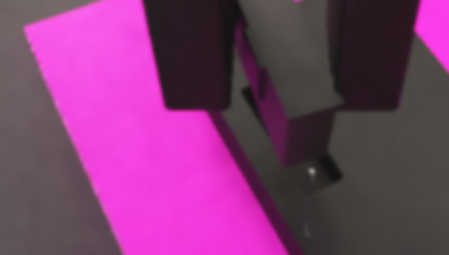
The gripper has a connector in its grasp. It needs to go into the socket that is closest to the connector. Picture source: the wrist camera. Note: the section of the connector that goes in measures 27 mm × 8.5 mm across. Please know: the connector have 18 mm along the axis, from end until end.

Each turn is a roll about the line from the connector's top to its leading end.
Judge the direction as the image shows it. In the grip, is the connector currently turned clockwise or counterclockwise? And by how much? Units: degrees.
Counterclockwise, 20 deg
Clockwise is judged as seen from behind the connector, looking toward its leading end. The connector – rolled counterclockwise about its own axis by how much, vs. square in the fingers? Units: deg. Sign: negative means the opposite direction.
20
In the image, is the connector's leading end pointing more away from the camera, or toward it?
Away
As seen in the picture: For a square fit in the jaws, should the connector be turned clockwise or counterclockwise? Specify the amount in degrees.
Clockwise, 20 deg
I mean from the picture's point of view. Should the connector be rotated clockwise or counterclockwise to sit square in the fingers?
Clockwise
